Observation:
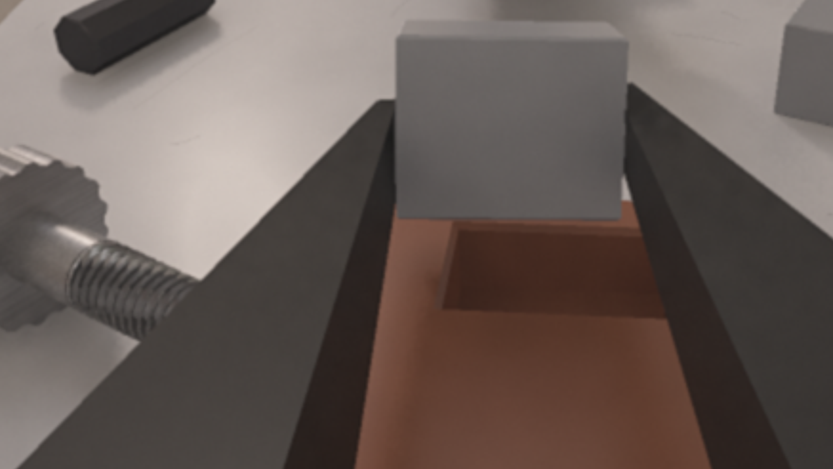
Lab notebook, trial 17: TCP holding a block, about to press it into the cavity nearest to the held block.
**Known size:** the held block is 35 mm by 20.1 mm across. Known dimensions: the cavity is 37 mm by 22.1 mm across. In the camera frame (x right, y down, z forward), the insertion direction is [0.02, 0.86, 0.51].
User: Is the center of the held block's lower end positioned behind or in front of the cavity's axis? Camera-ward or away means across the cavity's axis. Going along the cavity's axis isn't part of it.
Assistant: Behind
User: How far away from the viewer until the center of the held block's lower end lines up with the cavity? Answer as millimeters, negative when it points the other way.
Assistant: -2.5
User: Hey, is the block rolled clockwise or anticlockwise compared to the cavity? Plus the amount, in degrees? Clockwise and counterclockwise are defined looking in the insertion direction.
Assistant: Anticlockwise, 7°
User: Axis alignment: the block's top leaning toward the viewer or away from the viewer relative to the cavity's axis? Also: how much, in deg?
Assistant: Away, 18°
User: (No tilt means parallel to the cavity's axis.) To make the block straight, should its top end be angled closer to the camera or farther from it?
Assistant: It should be angled closer to the camera.
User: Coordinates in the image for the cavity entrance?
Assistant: [559, 267]
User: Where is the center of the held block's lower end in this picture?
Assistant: [506, 202]
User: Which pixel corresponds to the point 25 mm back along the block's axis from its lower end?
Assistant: [509, 52]
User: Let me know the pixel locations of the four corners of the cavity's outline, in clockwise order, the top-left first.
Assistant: [458, 224], [667, 232], [674, 315], [441, 304]
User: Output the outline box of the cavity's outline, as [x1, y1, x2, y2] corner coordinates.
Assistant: [441, 224, 674, 315]
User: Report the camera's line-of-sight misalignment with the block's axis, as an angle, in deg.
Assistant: 73°
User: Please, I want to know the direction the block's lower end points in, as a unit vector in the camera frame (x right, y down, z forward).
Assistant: [-0.02, 0.97, 0.22]
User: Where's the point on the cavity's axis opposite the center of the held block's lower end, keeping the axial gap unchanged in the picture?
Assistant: [559, 211]
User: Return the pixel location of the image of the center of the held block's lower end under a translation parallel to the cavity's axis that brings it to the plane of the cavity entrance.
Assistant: [507, 257]
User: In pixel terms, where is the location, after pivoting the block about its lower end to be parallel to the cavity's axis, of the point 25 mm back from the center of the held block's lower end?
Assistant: [503, 67]
